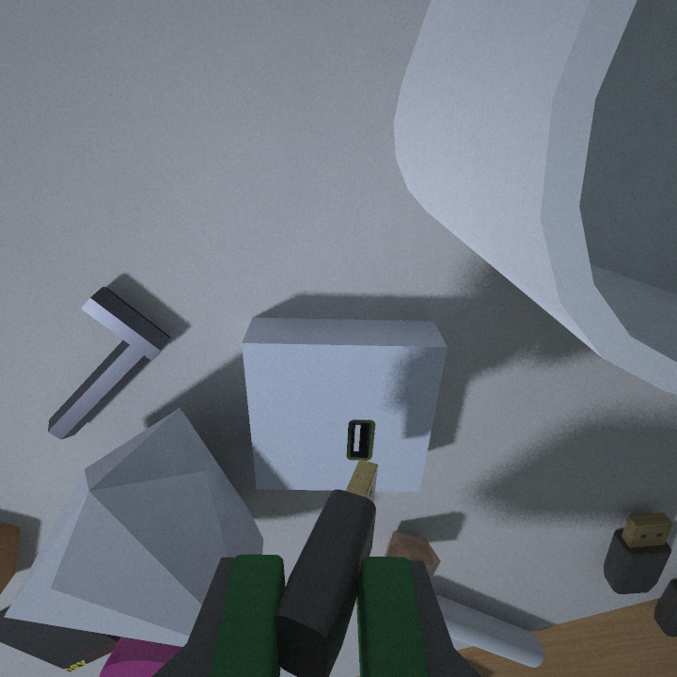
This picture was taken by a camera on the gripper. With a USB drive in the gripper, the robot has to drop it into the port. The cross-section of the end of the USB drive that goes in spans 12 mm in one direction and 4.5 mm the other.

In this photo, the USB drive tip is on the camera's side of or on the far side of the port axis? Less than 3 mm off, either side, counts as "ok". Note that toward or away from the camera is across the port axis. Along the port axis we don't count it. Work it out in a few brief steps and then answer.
Tip at (366, 480), port at (360, 440)
Gap along the axis ≈ 13.8 mm
Pushed straight in, it lands at (362, 439)
Its miss has a component of 1.1 px towards the camera
Scale that way ≈ 2.77 px/mm
Offset = 1.1 / 2.77 = 0.4 mm
So: ok
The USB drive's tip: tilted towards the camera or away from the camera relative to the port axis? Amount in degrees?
9 deg away
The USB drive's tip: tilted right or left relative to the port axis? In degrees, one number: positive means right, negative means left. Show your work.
Tip at (366, 480)
30 mm back along its center line: (319, 601)
If it were straight, that would be at (382, 625)
The difference has a component of 59.2 px left
At about 5.92 px/mm, that's 59.2 / 5.92 = 10.0 mm
Its tail end leans asin(10.0 / 30) = 19° that way, so its tip points right
So: +19
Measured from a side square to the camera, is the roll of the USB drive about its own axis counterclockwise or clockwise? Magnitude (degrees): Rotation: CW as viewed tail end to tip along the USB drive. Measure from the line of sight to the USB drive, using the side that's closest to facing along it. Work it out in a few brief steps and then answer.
Across its tip, its midline runs from (357, 478) to (376, 483)
Square to the camera, that would run from (358, 476) to (375, 485)
So it's rolled about 12° counterclockwise
So: 12 deg counterclockwise
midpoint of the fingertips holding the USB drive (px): (322, 579)
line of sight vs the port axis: 44 deg
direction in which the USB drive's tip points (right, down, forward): [0.35, -0.34, 0.87]
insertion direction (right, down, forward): [0.00, -0.47, 0.88]
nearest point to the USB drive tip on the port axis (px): (364, 482)
